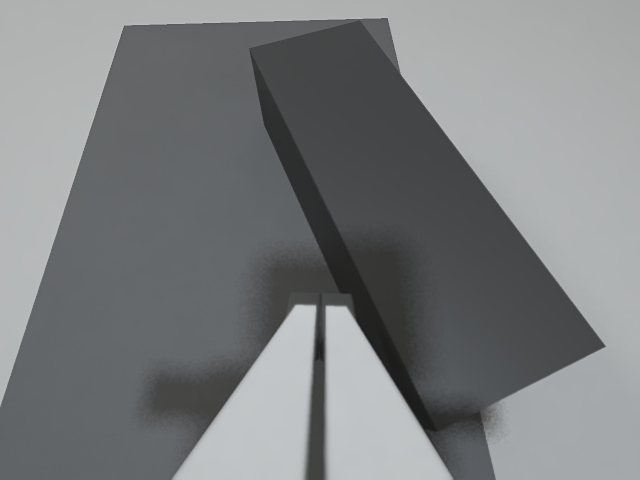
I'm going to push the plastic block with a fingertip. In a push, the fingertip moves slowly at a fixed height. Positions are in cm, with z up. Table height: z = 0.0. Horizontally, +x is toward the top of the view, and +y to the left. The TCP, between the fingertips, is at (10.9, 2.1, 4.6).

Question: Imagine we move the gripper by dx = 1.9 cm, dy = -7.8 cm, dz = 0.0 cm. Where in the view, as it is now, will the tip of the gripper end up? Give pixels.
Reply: (533, 253)

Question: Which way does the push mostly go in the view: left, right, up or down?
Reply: right

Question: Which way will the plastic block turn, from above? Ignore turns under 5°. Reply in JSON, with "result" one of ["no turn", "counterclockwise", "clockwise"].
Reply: {"result": "counterclockwise"}

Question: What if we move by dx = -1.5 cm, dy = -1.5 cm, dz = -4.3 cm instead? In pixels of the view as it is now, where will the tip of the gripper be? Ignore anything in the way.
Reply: (353, 360)

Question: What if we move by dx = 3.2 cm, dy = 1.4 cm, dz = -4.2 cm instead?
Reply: (291, 262)

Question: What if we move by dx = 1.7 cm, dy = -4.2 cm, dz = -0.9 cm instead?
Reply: (428, 266)

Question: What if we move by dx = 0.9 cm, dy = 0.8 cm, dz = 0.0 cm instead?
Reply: (297, 278)
